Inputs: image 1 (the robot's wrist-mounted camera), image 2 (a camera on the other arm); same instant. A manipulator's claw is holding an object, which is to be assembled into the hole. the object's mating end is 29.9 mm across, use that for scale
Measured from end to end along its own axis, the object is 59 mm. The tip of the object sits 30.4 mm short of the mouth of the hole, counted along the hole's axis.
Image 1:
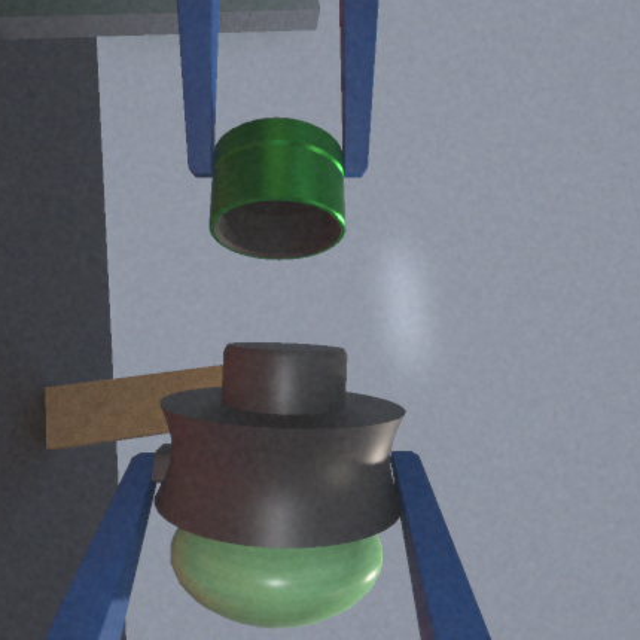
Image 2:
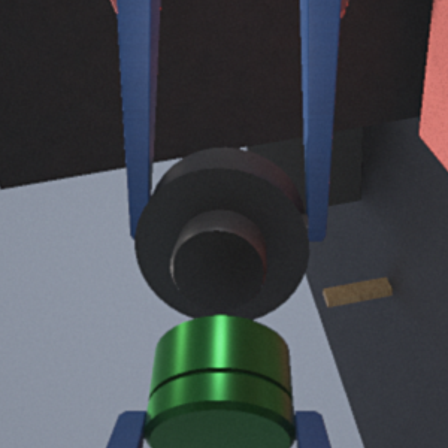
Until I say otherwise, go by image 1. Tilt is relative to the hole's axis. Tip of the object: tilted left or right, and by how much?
Right by 2°
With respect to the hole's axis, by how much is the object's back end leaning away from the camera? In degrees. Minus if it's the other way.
19
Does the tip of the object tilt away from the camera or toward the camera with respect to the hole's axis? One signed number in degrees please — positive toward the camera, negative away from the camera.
19
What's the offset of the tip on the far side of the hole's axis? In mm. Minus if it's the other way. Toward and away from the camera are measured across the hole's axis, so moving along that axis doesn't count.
0.7
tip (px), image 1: (286, 346)
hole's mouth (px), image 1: (277, 232)
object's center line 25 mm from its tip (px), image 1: (281, 450)
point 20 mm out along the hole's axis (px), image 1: (277, 304)
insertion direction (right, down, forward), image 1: [-0.01, -0.93, 0.37]
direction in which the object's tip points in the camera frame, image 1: [0.04, -1.00, 0.06]
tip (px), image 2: (217, 271)
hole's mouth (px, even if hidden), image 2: (222, 355)
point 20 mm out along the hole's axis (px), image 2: (224, 296)
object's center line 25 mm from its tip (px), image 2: (224, 236)
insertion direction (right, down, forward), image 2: [0.00, 0.69, -0.73]
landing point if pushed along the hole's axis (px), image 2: (214, 357)
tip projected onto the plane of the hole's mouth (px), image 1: (286, 234)
